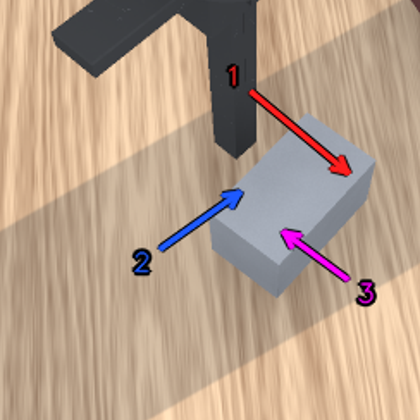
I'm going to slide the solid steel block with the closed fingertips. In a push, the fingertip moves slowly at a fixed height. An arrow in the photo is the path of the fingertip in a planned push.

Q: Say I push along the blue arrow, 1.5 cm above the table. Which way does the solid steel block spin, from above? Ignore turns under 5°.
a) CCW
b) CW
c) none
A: c
